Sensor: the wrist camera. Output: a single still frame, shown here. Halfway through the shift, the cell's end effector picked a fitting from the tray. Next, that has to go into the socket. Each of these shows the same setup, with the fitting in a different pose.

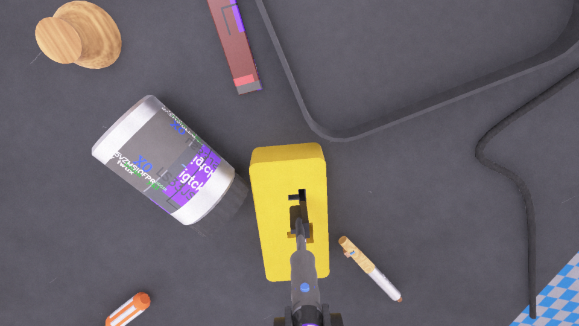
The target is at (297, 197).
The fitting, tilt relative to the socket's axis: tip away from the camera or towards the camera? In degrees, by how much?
0 deg

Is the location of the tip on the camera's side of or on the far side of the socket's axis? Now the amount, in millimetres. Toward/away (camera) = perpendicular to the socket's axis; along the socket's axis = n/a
0 mm
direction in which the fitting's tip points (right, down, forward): [-0.02, -0.46, 0.89]

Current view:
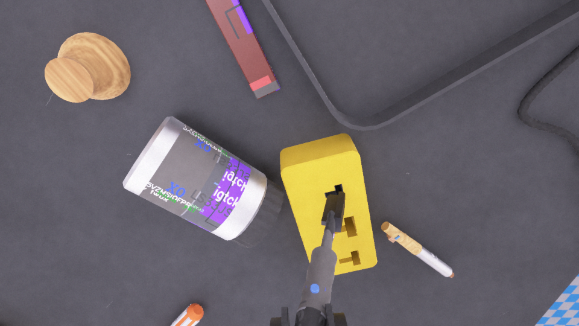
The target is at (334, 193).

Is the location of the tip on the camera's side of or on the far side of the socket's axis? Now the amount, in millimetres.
camera's side, 4 mm
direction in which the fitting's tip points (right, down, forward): [0.26, -0.55, 0.79]

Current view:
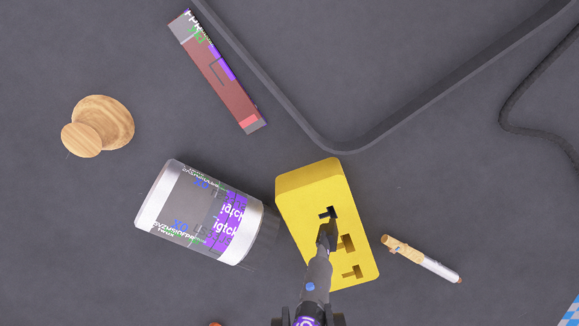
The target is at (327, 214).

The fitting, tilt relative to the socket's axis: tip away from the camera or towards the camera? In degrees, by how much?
away, 14 deg

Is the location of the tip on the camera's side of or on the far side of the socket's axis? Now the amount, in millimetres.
camera's side, 2 mm
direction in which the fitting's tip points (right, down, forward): [0.22, -0.30, 0.93]

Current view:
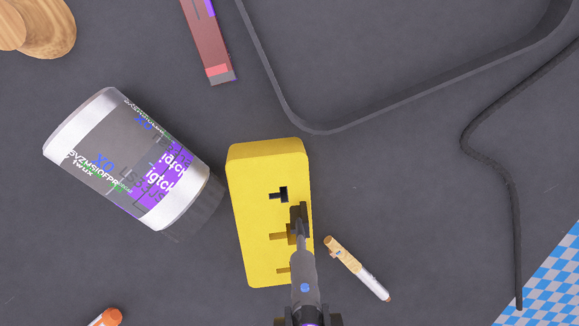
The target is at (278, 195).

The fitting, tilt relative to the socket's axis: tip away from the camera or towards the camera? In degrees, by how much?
0 deg

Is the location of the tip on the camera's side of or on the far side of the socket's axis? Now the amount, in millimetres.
far side, 10 mm
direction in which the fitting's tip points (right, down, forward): [-0.02, -0.46, 0.89]

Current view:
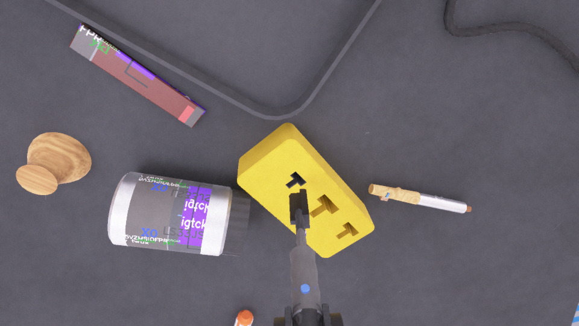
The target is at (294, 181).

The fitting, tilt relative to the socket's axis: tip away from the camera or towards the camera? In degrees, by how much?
towards, 3 deg

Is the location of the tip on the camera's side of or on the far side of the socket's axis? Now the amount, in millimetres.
camera's side, 2 mm
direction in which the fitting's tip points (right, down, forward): [-0.02, -0.57, 0.82]

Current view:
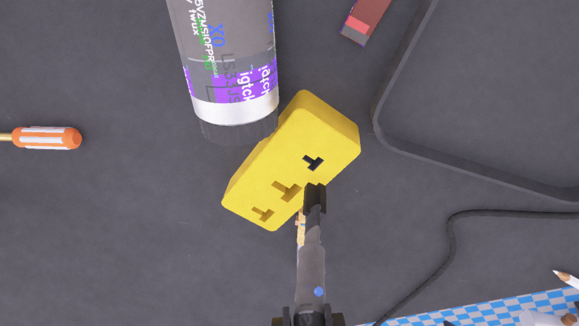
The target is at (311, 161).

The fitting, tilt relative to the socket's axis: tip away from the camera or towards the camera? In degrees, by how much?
towards, 1 deg

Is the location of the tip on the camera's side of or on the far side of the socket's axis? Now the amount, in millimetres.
far side, 4 mm
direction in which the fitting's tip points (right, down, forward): [0.09, -0.64, 0.76]

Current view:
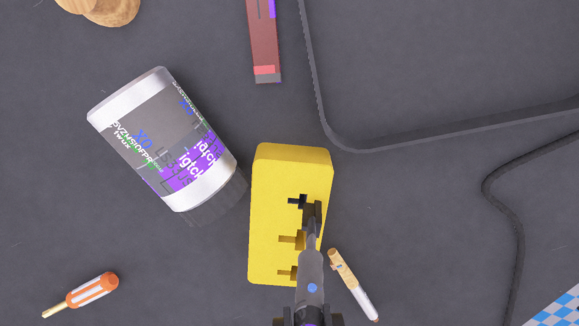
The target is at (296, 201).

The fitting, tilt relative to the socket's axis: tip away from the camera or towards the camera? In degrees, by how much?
towards, 1 deg

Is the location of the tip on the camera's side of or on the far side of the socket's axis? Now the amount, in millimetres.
far side, 2 mm
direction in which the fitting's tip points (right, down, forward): [0.08, -0.48, 0.87]

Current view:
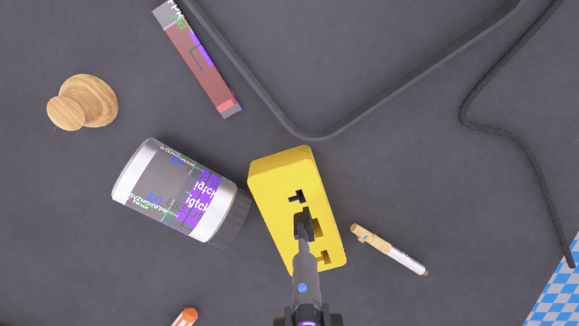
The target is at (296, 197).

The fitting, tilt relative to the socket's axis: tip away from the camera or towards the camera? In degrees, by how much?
away, 4 deg

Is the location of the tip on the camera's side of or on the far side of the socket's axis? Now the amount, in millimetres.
camera's side, 5 mm
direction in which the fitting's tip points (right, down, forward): [0.01, -0.40, 0.91]
